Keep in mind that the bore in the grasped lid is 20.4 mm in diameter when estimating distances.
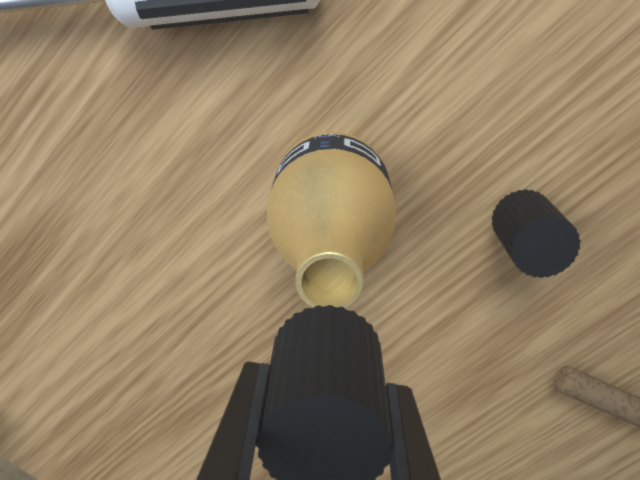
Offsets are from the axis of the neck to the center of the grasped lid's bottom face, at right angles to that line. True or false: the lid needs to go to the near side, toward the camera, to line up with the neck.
True

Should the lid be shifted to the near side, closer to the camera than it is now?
Yes

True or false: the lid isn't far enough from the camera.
False
